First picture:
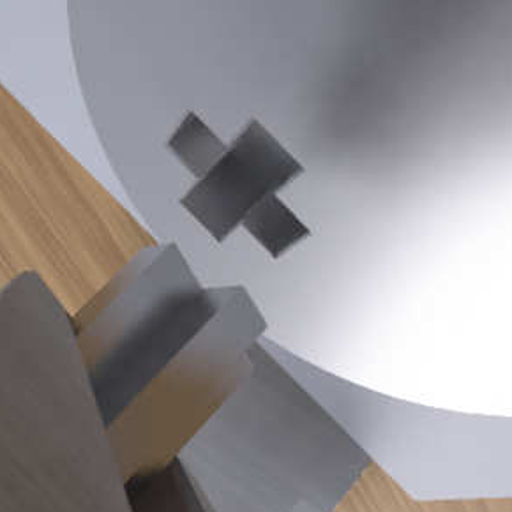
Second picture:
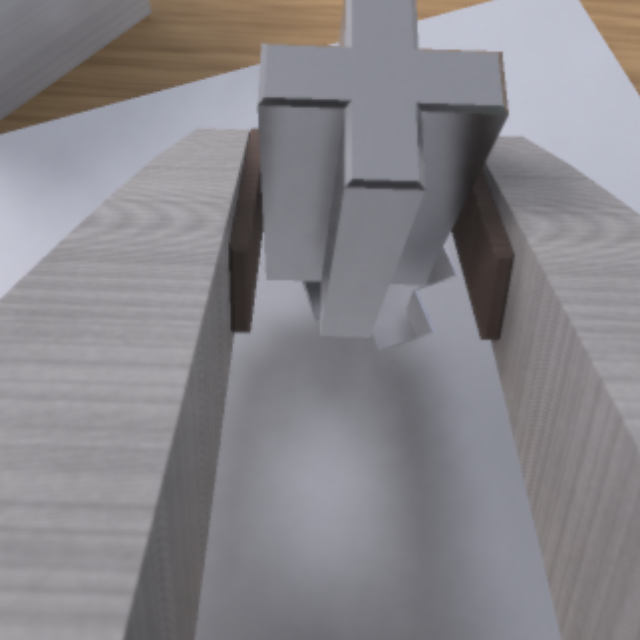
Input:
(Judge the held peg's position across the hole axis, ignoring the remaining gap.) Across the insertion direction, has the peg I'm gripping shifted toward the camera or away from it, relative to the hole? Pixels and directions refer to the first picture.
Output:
It has shifted toward the camera.

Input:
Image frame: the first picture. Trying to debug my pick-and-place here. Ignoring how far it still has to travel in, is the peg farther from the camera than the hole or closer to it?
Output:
Closer

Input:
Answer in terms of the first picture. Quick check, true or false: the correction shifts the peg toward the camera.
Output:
False

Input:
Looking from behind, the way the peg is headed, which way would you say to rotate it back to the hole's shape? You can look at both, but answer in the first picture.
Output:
Counterclockwise.

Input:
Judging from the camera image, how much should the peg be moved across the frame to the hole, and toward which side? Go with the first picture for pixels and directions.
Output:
10.2 mm toward the left
